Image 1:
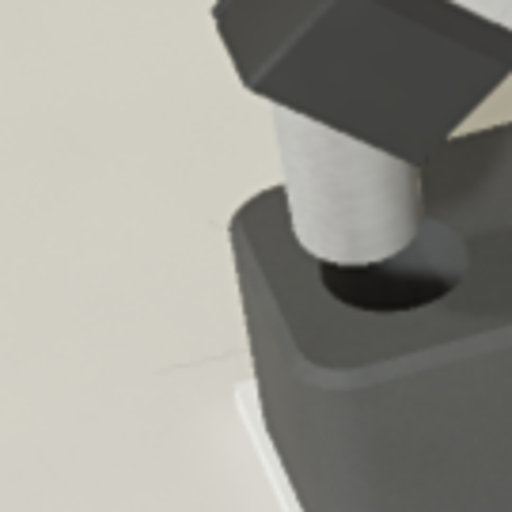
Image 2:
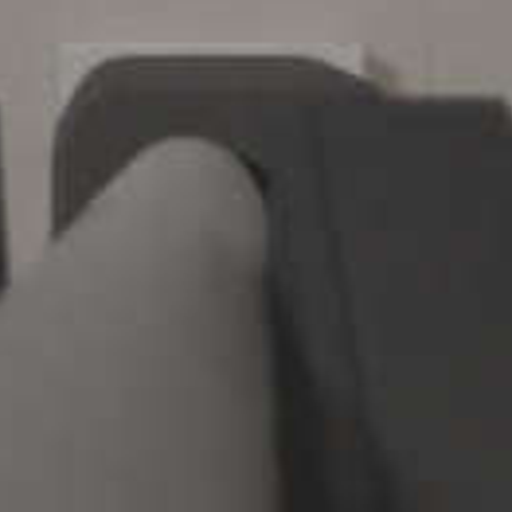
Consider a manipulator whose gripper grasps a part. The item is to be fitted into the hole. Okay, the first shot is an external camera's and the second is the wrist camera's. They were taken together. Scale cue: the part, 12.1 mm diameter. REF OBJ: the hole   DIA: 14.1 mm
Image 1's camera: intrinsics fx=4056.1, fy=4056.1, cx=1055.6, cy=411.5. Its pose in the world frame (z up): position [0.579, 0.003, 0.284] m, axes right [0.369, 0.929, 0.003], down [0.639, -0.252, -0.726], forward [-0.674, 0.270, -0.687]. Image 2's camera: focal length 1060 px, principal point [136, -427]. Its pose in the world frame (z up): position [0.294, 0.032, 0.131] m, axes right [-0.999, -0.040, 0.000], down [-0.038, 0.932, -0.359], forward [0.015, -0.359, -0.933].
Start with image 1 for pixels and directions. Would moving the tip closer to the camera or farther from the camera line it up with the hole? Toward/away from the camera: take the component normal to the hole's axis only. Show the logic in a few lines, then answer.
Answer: Image 1: tip at [358, 215], hole at [394, 262]
Image 2: tip at [187, 228], hole at [219, 249]
Let g be the gap along the axis, d the offset away from image 1's camera, and s the offset to the right in image 1
s ≈ -2.6 mm
In image 1 it looks 4.8 mm out along the axis: 0.76 g + 0.65 d = 4.8
In image 2 it looks -1.9 mm across the axis (right is positive): 0.87 d - 0.5 s = -1.9
Solving: g = 9.5 mm, d = -3.7 mm
Answer: Farther
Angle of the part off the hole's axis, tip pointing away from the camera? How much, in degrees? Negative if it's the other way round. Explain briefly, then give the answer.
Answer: If it were straight, the part would be seen about 50° from end-on
It's seen about 44° from end-on
Its rear end leans 50 - 44 = 6° closer to the camera, so its tip points farther from the camera
Answer: 6
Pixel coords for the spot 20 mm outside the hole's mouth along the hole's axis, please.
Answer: [370, 99]
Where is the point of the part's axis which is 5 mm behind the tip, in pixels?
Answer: [352, 178]
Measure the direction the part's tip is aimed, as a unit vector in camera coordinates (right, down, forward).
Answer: [-0.01, 0.64, 0.77]
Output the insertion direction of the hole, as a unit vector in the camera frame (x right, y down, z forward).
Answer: [0.00, 0.73, 0.69]
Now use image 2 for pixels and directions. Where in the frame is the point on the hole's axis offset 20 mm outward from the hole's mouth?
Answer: [242, 322]
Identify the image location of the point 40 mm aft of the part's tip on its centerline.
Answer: [123, 397]
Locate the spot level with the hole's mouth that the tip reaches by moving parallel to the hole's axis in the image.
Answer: [182, 204]
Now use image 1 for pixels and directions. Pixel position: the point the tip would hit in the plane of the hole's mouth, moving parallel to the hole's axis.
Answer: [370, 291]
